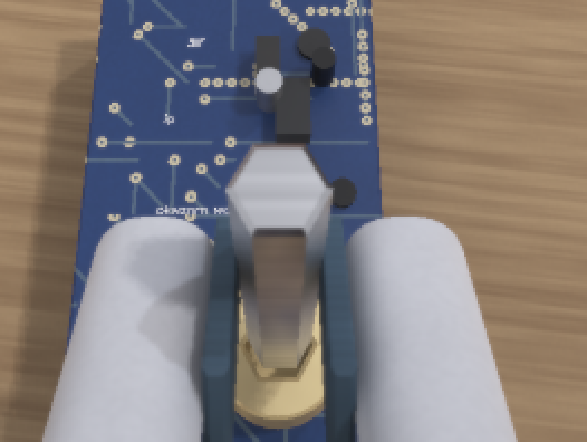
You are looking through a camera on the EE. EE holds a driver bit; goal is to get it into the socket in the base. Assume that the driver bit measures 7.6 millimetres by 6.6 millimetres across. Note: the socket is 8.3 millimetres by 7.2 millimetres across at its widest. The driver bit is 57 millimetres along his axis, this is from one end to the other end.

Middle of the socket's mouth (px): (278, 344)
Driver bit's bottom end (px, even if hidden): (279, 338)
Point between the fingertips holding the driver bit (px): (279, 258)
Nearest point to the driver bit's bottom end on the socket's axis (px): (278, 339)
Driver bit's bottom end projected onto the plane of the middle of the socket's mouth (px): (279, 343)
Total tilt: 0 degrees
